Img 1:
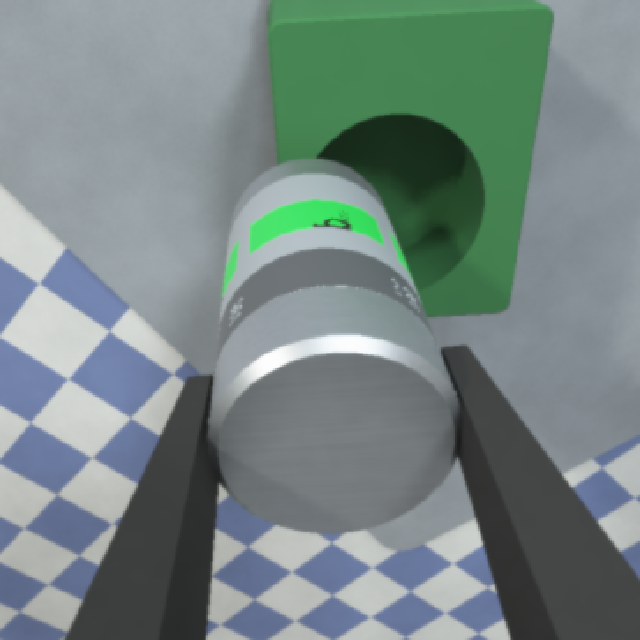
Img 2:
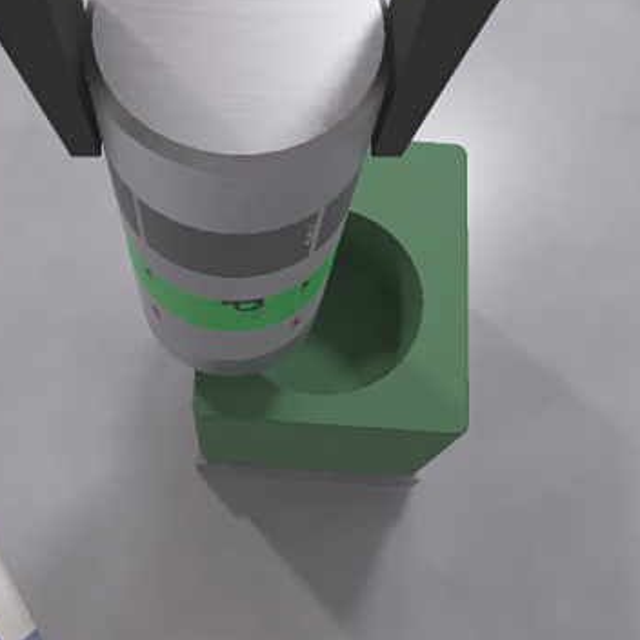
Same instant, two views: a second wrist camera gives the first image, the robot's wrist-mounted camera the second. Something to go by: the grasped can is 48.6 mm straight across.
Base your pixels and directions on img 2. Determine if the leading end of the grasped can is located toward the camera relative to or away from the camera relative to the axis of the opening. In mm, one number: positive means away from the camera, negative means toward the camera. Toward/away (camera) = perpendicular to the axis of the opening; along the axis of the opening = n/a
-6
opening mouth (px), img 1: [390, 213]
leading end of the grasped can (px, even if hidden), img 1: [309, 237]
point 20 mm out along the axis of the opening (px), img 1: [400, 239]
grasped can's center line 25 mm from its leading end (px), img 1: [314, 273]
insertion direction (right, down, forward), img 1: [-0.04, -0.62, 0.79]
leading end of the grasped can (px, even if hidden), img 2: [230, 294]
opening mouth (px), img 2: [321, 297]
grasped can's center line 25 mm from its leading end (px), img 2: [231, 253]
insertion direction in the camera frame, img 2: [-0.01, 0.26, 0.97]
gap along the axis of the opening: 6 mm
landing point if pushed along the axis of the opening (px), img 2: [230, 303]
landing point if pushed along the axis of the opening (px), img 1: [308, 230]
